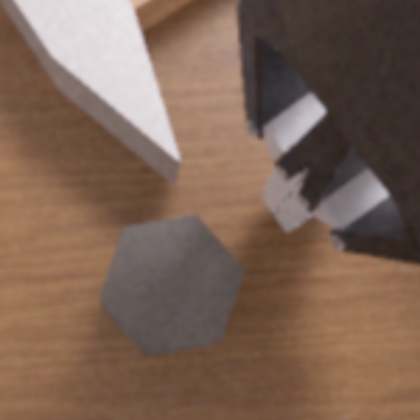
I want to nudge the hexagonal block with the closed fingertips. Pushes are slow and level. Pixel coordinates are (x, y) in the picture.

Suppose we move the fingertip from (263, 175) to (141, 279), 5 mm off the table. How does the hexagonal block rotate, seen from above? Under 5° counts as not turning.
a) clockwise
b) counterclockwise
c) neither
b
